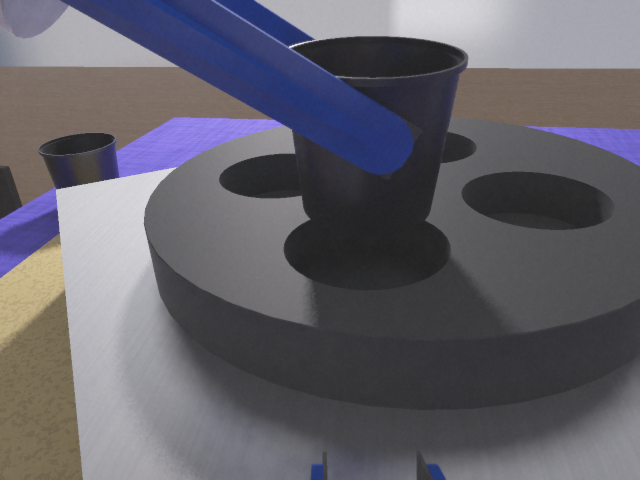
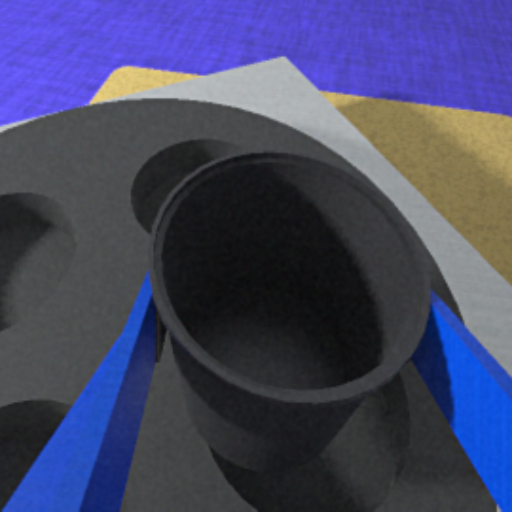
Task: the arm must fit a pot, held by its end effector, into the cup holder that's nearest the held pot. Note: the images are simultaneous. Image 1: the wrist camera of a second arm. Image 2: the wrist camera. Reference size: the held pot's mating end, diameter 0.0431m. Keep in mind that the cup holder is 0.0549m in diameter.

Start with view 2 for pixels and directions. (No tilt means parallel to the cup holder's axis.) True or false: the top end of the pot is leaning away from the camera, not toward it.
True
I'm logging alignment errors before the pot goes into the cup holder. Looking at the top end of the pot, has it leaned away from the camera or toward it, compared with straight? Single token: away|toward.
away
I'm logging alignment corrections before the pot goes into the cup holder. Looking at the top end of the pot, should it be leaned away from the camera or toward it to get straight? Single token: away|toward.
toward
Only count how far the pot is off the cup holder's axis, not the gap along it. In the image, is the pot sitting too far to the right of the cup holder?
No
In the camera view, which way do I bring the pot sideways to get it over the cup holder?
To the right
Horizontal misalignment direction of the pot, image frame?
left
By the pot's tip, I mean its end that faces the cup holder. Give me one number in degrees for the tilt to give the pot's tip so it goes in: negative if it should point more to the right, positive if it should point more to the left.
-3°
